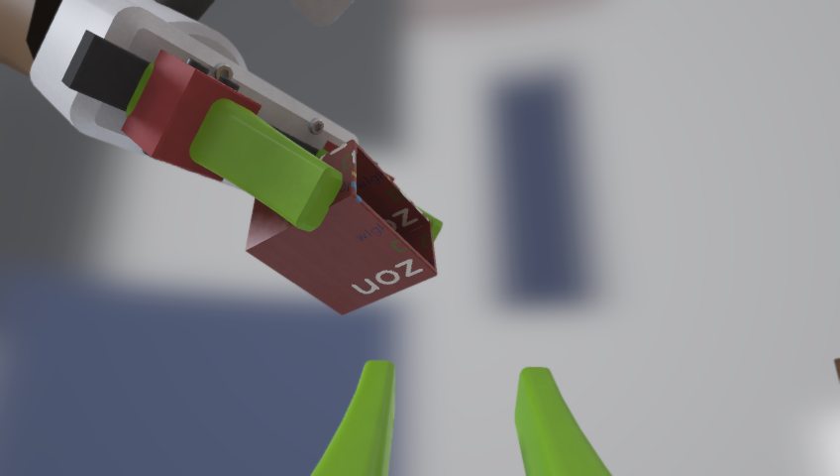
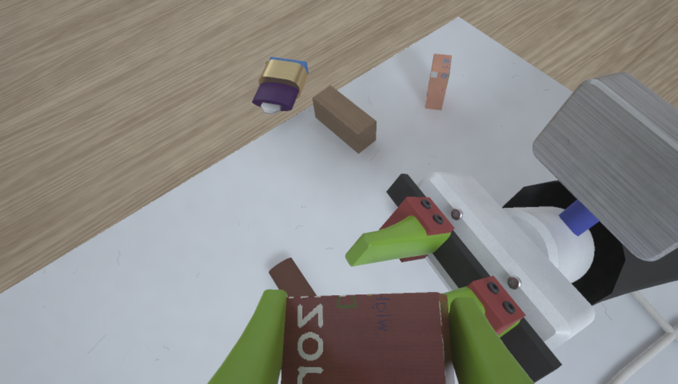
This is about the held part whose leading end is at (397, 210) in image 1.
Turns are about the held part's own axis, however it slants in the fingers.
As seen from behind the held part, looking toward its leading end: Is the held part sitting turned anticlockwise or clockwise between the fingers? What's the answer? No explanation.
anticlockwise
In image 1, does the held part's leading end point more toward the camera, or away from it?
toward
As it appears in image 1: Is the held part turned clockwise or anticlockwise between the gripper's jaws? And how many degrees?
clockwise, 20 degrees
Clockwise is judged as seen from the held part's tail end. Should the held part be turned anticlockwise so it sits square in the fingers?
no
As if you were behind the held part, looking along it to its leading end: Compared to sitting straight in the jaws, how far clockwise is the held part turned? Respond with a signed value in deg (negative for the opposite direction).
-20
